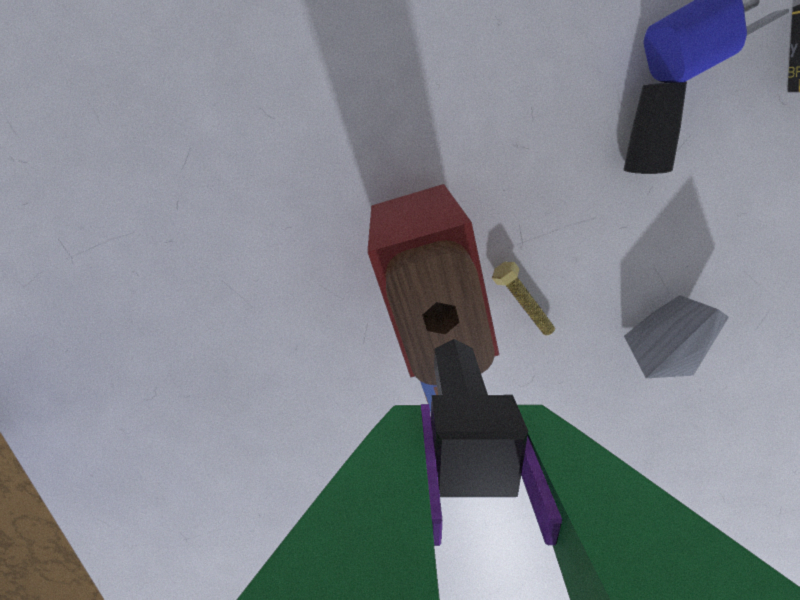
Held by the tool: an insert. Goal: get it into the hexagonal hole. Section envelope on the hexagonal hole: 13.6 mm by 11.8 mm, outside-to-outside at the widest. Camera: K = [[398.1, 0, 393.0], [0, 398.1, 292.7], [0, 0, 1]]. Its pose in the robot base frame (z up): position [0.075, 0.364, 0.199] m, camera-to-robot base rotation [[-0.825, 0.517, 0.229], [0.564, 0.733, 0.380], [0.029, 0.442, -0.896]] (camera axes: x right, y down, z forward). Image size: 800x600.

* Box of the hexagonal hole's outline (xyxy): [422, 302, 459, 334]
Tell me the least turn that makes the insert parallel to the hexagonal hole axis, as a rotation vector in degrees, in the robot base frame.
[-3, 0, 0]
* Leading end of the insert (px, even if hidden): (452, 356)
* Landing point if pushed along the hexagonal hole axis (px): (439, 308)
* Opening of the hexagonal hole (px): (441, 318)
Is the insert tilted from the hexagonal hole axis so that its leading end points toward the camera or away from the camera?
Away
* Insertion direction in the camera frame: [-0.03, -0.44, 0.90]
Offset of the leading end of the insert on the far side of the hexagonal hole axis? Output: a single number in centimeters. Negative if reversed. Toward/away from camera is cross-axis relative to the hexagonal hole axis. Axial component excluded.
-0.4
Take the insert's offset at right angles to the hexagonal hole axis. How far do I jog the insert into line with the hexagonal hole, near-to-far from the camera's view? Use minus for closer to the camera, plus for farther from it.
+4 mm
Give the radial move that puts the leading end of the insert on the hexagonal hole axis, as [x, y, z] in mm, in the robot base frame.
[1.7, 3.9, 0.0]
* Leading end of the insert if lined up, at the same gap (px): (454, 368)
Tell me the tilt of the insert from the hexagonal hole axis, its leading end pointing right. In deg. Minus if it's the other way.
1.2
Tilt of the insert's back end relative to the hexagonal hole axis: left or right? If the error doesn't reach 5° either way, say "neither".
neither
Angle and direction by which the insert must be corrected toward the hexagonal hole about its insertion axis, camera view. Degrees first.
15.6° counterclockwise
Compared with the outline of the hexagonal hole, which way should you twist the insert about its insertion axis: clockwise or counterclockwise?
Twist it counterclockwise.
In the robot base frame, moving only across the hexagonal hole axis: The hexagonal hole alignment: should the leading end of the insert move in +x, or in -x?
+x
